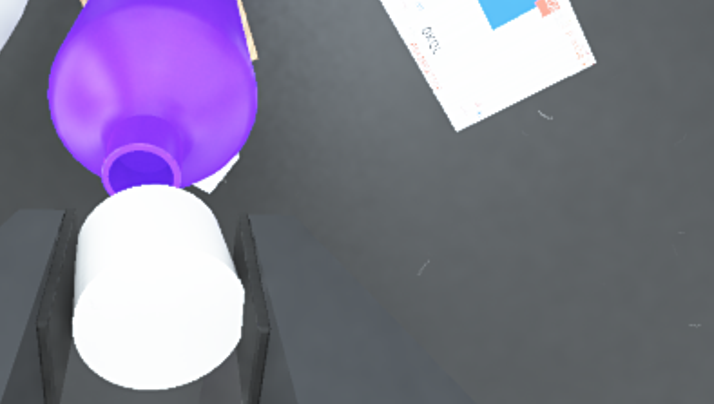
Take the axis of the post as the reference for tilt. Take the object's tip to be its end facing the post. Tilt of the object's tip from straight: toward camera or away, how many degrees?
Away, 8°
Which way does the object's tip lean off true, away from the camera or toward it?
Away
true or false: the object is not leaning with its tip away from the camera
false
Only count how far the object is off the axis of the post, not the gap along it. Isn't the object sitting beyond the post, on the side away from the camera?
No
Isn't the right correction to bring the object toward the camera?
No
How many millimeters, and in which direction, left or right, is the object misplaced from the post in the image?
3 mm, right
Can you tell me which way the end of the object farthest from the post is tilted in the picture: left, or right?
Right
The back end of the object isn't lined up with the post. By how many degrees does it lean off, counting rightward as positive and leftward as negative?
+10°
